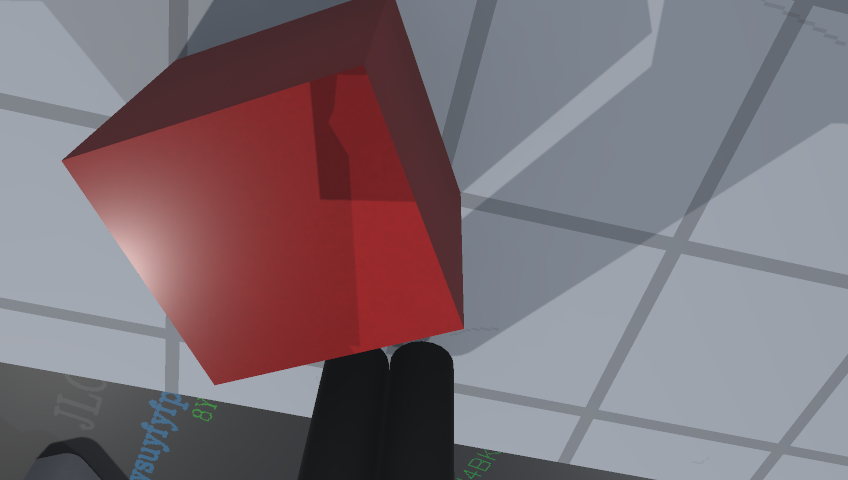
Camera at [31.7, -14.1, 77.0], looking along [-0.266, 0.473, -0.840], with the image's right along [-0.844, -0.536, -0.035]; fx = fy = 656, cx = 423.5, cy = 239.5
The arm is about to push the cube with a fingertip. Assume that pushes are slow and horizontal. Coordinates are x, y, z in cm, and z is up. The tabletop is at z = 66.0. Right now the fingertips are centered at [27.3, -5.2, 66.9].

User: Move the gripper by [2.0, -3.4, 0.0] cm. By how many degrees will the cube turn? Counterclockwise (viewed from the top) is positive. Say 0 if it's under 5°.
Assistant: 9

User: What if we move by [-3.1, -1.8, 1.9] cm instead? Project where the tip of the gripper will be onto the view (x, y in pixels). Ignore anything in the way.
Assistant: [571, 455]

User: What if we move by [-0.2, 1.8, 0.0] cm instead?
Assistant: [358, 424]
